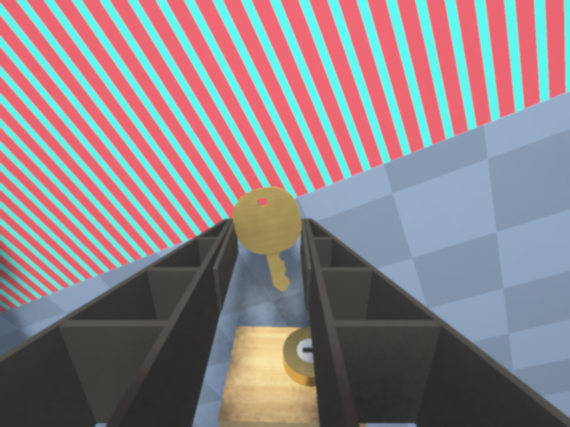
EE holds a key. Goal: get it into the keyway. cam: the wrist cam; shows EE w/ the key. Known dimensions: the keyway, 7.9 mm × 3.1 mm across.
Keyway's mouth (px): (310, 350)
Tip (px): (283, 289)
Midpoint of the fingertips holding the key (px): (269, 235)
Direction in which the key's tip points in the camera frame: [0.21, 0.95, 0.22]
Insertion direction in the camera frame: [0.00, 0.87, 0.50]

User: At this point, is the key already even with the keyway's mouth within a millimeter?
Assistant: No
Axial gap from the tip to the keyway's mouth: 42 mm
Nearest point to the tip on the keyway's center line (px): (313, 289)
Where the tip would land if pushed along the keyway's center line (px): (284, 350)

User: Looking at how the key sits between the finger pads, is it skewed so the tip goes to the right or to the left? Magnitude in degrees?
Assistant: 12 degrees right

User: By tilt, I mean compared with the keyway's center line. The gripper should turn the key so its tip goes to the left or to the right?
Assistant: So the tip goes to the left.

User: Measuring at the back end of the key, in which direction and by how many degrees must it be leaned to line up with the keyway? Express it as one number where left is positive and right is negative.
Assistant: -13°

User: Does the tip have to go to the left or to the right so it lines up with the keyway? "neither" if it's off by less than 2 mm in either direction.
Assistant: Right

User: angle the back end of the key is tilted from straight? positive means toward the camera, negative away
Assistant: -17°

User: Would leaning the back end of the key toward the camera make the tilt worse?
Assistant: No
